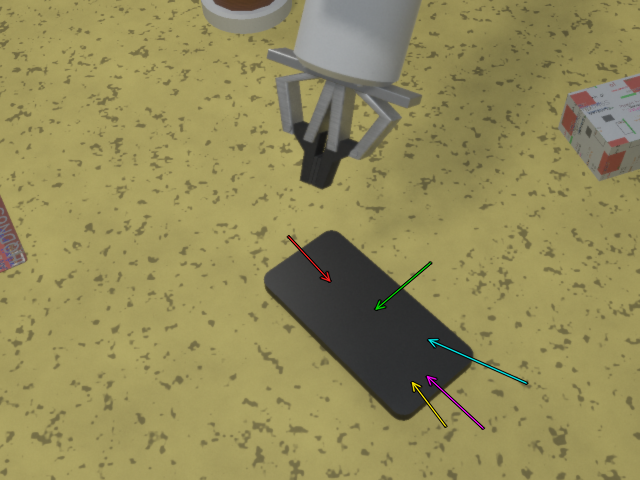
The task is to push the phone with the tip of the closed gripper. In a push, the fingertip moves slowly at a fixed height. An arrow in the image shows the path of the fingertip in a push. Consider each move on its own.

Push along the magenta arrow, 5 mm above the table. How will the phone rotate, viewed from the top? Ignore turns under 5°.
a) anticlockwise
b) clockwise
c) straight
c

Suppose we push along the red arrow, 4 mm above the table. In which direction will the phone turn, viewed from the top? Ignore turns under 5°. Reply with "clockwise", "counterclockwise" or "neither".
neither

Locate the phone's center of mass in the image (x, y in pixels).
(364, 318)
